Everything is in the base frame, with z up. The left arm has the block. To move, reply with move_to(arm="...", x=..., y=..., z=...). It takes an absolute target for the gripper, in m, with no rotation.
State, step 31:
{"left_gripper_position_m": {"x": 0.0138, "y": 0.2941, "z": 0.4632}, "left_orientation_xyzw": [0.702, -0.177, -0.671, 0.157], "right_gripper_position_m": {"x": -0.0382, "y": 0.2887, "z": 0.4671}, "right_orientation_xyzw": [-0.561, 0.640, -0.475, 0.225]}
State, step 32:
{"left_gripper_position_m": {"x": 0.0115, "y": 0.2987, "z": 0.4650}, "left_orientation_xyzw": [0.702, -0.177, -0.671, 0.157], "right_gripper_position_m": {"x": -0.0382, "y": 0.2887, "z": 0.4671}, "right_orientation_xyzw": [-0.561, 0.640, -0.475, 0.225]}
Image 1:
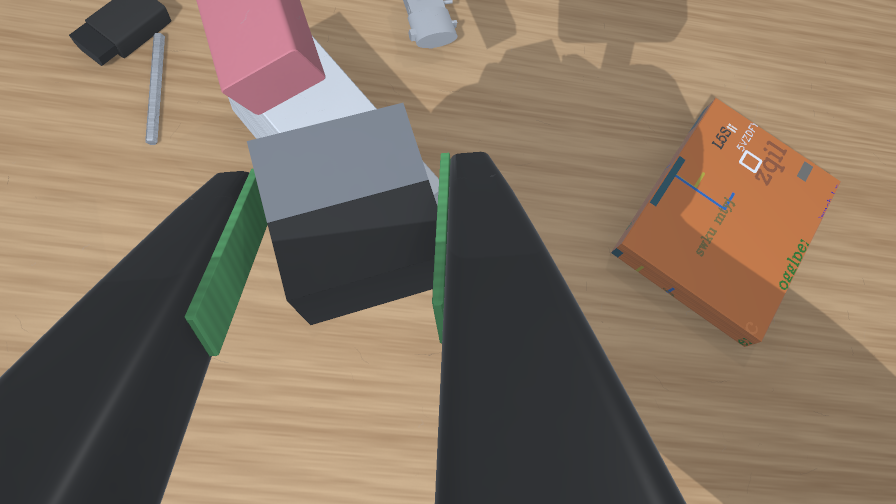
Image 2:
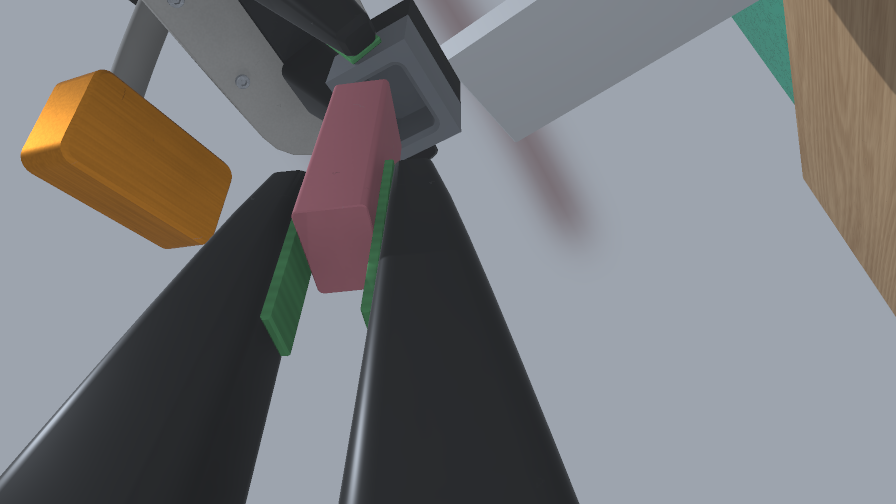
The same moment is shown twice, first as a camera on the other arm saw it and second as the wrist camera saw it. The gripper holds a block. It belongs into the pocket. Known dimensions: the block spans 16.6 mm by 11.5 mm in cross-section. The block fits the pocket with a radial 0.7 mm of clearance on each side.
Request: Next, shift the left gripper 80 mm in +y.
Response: move_to(arm="left", x=0.0115, y=0.3787, z=0.4650)
